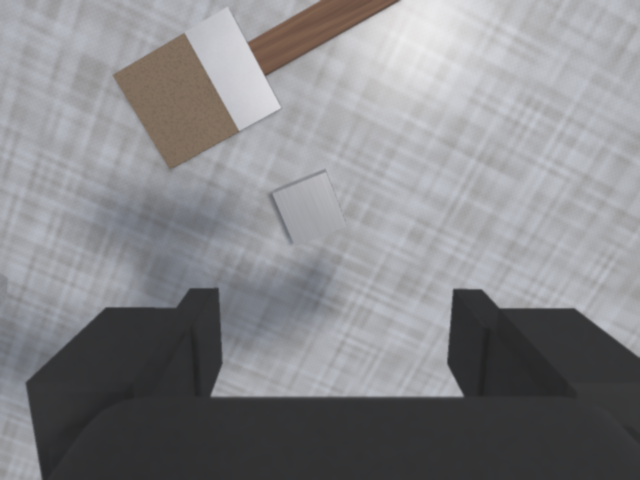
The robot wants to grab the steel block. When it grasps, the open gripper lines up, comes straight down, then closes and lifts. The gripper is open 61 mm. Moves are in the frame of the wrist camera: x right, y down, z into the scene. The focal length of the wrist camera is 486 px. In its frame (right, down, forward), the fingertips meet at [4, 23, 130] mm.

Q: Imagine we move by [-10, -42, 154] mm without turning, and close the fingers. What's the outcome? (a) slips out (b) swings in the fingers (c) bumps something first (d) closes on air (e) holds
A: e

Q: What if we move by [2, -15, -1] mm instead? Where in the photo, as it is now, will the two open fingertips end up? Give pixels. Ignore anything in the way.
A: [227, 268] and [458, 269]

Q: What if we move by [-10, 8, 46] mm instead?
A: [218, 326] and [387, 327]
